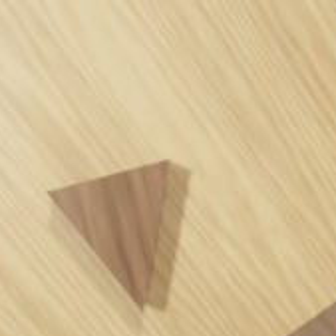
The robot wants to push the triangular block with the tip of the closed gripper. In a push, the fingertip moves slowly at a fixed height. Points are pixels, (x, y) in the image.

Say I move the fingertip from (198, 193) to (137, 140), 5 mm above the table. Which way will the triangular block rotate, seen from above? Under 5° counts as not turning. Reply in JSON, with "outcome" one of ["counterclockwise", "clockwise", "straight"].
{"outcome": "counterclockwise"}
